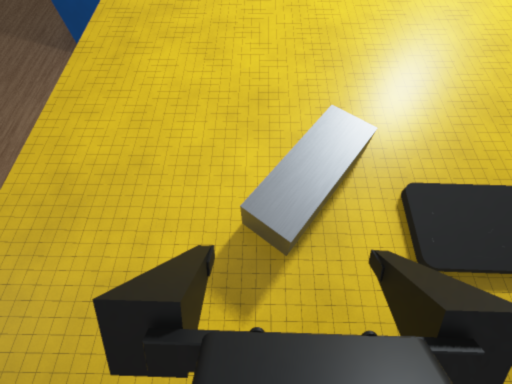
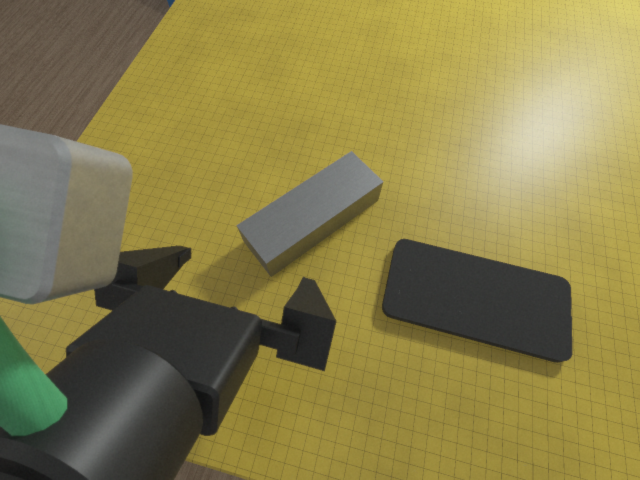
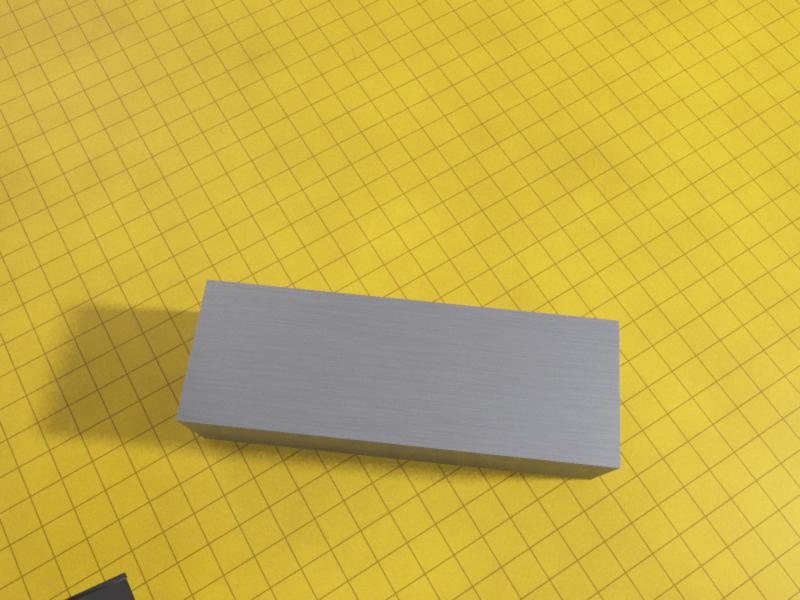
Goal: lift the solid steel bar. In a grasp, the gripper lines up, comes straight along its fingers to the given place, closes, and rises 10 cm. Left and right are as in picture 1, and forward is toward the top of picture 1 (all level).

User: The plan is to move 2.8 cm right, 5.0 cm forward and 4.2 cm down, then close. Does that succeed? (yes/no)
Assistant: no
